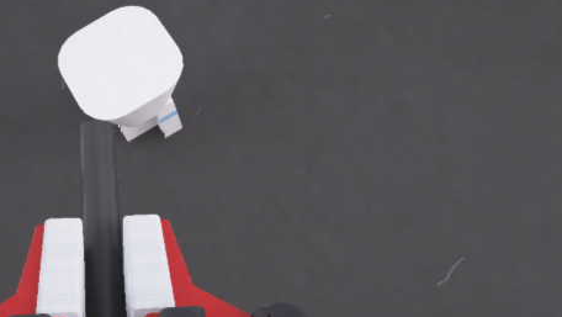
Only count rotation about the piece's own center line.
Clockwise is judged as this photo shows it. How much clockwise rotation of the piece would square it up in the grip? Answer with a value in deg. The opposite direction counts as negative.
0
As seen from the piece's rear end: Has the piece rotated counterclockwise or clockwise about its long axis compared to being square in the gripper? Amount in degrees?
0°
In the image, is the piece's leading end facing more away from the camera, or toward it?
Away
